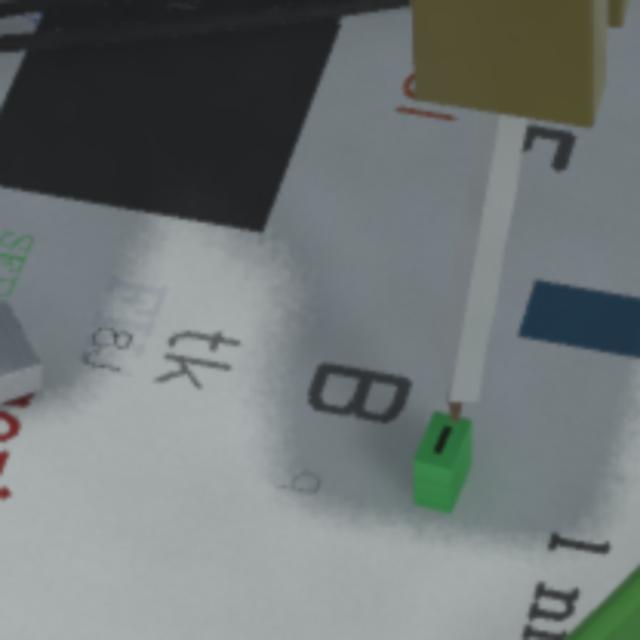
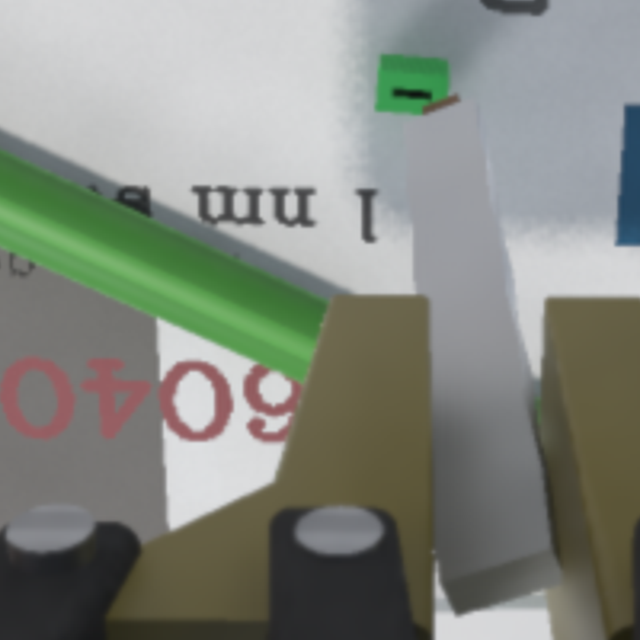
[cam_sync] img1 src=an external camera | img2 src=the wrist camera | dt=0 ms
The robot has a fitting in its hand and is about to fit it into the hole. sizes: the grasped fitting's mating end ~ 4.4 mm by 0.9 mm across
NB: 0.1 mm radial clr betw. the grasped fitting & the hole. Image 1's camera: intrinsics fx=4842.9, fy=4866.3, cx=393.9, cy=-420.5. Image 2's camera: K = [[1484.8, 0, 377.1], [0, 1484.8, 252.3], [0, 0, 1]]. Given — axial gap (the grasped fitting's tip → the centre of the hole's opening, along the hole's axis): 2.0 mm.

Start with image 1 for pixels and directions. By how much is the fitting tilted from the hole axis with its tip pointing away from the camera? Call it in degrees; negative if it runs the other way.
-1

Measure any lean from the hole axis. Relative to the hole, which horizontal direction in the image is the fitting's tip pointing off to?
Left

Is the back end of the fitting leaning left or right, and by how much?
Right, 7°

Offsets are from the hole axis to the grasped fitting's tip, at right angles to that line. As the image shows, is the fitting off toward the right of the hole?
Yes

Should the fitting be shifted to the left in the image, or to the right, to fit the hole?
It should be shifted to the left.

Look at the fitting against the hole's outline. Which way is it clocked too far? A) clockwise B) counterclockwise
B

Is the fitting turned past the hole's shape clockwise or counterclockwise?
counterclockwise

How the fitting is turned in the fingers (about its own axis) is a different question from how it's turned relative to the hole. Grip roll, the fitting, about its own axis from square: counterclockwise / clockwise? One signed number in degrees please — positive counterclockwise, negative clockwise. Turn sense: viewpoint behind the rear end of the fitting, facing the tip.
21

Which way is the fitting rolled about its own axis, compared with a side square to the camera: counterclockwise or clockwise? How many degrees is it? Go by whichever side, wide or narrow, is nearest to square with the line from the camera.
16° counterclockwise

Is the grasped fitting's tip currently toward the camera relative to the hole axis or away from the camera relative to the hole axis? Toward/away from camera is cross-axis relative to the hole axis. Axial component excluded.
away

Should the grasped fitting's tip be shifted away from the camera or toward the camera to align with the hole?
toward
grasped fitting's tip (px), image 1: [452, 408]
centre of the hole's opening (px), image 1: [442, 439]
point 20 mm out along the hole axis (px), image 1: [441, 323]
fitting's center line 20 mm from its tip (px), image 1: [473, 291]
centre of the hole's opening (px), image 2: [412, 94]
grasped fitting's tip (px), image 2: [441, 103]
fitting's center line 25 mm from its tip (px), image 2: [454, 202]
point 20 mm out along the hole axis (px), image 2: [411, 148]
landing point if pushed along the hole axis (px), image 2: [440, 98]
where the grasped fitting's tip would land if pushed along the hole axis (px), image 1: [452, 420]

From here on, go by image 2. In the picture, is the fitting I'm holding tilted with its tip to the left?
Yes
